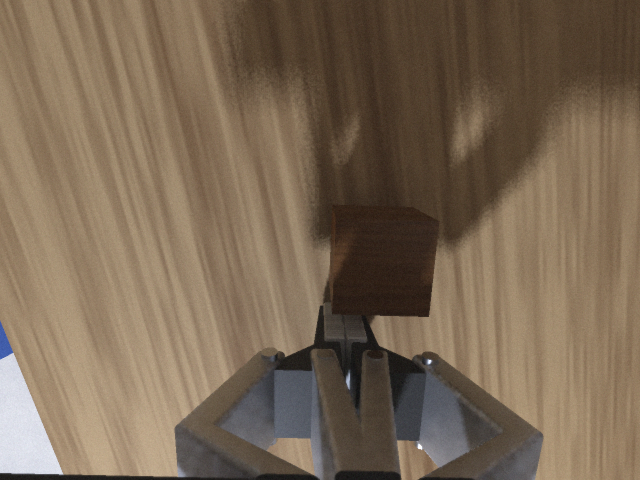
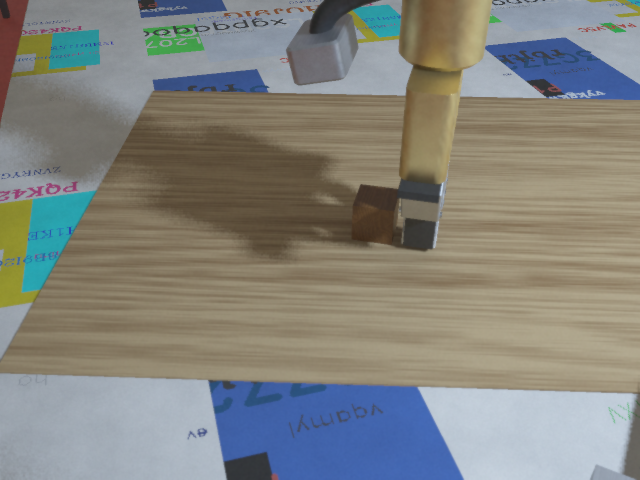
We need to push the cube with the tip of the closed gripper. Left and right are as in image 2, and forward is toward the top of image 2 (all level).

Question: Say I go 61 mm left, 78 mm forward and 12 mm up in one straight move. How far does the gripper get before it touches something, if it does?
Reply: About 9 mm
